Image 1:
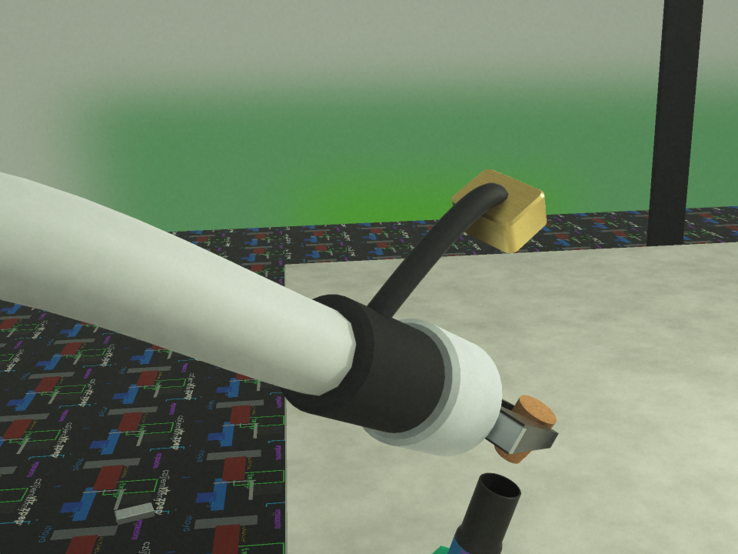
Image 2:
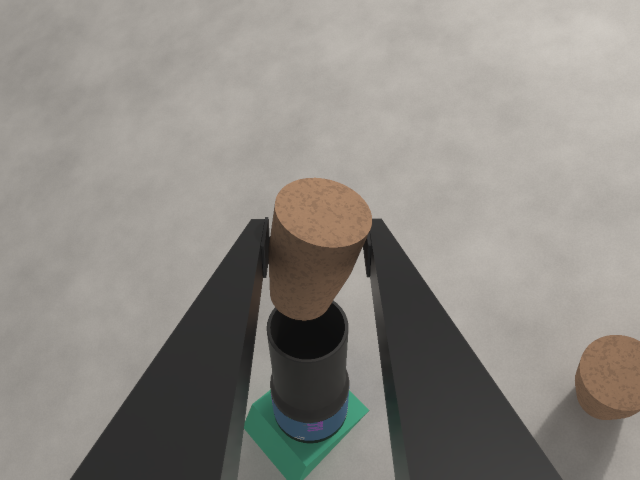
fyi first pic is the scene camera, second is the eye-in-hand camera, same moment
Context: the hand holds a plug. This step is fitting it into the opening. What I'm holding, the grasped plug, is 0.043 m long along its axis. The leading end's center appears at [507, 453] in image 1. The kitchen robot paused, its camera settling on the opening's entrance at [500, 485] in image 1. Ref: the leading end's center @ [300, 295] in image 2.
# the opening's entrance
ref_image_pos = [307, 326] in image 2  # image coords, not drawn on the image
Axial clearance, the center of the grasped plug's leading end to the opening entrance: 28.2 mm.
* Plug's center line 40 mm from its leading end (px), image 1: [535, 412]
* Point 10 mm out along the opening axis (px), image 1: [504, 474]
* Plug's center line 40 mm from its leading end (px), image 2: [321, 218]
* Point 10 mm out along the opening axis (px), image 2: [307, 312]
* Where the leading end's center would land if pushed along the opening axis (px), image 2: [302, 334]
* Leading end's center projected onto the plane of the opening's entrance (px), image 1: [495, 484]

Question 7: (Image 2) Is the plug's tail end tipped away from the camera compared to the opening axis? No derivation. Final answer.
Yes

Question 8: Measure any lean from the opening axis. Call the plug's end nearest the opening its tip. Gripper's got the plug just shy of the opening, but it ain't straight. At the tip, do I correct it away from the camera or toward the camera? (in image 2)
Away

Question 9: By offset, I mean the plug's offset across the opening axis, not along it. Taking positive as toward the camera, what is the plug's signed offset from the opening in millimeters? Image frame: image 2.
+4.0 mm

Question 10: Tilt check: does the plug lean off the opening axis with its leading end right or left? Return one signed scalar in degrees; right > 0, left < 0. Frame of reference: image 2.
-12

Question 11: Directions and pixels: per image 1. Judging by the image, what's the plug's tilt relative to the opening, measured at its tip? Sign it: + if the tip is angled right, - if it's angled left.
-12°

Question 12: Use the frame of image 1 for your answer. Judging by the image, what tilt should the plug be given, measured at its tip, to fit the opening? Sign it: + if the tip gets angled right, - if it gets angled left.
12°
